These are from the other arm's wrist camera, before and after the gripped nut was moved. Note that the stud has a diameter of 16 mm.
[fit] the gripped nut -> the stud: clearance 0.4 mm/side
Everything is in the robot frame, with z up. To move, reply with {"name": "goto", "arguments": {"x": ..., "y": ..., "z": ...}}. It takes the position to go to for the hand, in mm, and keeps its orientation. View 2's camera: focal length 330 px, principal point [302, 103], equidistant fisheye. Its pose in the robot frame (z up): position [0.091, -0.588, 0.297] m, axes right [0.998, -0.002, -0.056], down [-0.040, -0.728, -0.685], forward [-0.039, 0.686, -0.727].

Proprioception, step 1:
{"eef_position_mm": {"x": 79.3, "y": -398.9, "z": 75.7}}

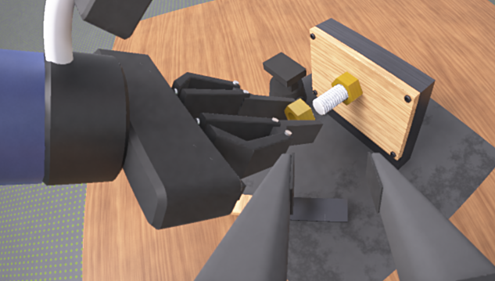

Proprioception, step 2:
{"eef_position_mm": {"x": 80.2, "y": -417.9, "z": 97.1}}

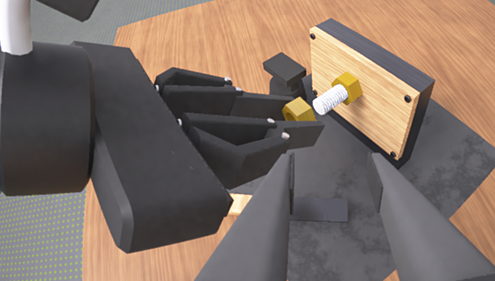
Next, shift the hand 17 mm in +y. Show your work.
Now at {"x": 80.2, "y": -417.9, "z": 97.1}
Move by {"x": 0.0, "y": 17.0, "z": 0.0}
x: 80.2 + 0.0 = 80.2
y: -417.9 + 17.0 = -400.9
z: 97.1 + 0.0 = 97.1
So: {"name": "goto", "arguments": {"x": 80.2, "y": -400.9, "z": 97.1}}

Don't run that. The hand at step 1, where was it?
{"x": 79.3, "y": -398.9, "z": 75.7}
